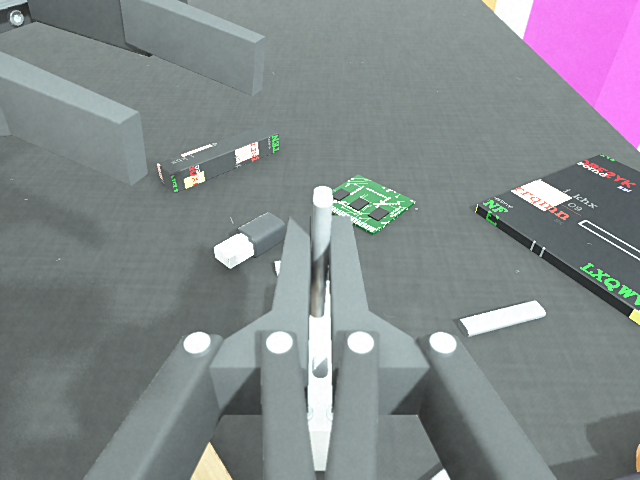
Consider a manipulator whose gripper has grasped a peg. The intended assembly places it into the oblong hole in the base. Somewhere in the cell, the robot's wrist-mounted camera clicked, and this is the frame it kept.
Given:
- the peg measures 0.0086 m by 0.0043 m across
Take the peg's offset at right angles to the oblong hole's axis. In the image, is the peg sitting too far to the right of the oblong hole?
No
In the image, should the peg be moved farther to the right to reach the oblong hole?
Yes
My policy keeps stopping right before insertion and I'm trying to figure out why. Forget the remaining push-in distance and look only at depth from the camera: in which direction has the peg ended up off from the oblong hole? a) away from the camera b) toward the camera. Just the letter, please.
b
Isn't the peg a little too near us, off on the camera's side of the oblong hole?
Yes
